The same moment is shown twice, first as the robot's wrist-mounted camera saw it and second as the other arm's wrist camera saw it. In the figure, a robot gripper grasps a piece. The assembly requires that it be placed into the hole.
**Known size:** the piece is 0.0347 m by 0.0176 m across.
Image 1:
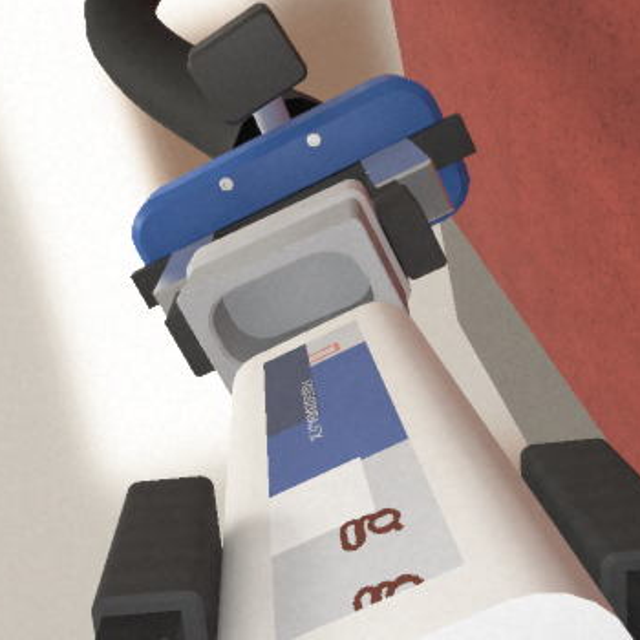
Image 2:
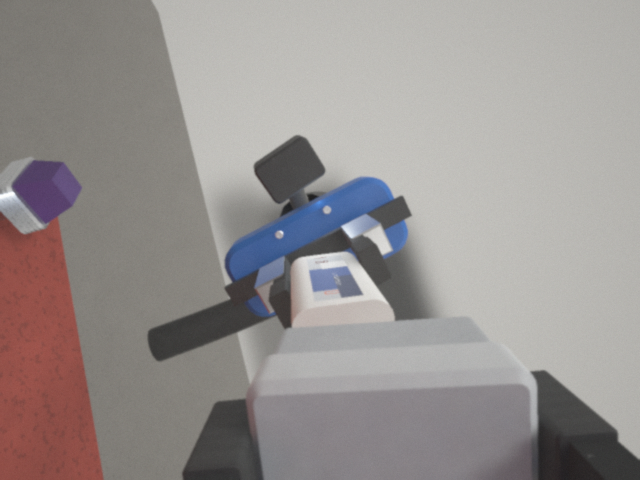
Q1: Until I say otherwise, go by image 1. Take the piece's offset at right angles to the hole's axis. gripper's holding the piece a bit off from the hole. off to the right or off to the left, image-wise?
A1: to the right

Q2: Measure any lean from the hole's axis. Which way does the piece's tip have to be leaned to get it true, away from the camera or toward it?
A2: Toward

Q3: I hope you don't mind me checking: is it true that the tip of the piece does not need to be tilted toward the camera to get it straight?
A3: No

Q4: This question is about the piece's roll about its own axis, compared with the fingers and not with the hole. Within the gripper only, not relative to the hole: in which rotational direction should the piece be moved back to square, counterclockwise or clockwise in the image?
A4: Clockwise

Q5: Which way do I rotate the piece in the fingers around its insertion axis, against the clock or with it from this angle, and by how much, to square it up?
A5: With the clock, 21°

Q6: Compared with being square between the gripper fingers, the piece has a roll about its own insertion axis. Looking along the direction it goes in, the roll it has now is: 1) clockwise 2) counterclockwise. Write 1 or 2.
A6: 2

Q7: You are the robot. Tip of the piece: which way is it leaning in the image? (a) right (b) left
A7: b

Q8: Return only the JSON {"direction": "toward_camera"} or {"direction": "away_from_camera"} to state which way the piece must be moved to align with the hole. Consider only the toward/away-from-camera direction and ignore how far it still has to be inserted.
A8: {"direction": "away_from_camera"}

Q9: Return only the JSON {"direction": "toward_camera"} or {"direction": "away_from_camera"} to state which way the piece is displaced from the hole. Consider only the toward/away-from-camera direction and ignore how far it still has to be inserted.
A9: {"direction": "toward_camera"}

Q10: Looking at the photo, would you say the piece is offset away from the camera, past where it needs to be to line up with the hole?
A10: No
